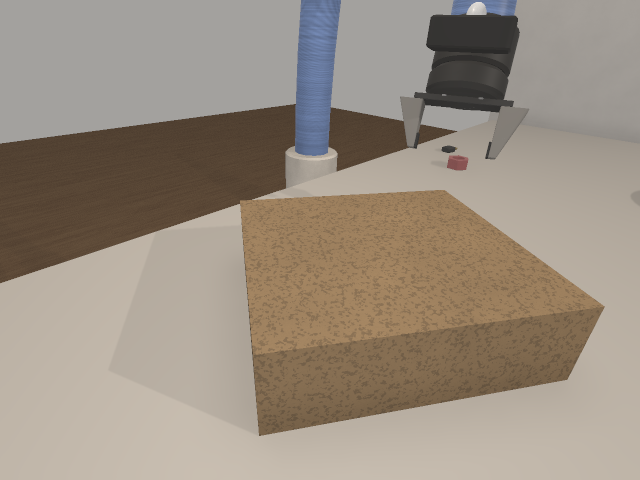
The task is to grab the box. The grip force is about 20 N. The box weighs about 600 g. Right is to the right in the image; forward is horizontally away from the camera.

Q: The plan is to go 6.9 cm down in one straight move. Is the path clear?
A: Yes
